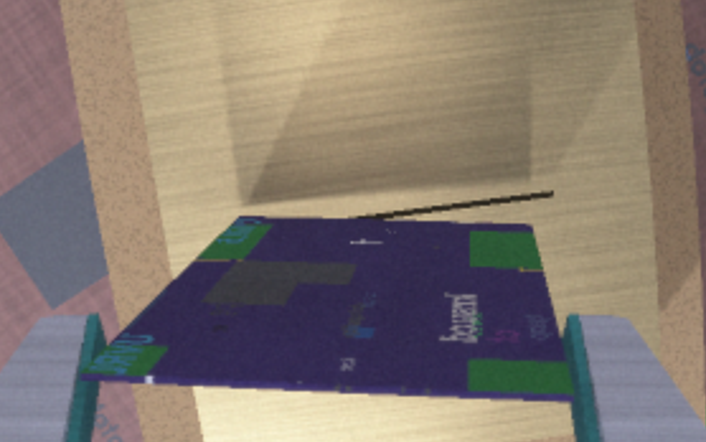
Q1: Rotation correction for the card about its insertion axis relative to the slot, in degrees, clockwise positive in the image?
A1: -8
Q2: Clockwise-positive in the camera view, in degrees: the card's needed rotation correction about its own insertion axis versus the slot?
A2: -8°
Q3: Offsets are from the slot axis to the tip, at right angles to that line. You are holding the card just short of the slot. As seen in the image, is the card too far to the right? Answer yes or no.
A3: No
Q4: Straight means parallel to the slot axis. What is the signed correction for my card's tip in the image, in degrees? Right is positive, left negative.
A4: -7°
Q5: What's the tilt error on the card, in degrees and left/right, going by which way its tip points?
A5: 7° right
